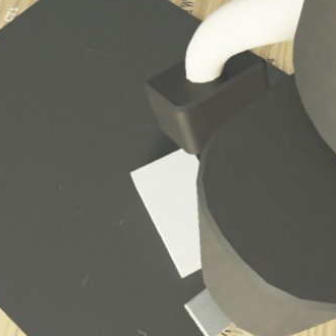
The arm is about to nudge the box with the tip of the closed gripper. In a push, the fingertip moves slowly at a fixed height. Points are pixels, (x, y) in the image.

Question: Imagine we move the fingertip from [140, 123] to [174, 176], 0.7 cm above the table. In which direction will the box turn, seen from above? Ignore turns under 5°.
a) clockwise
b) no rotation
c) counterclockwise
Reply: b
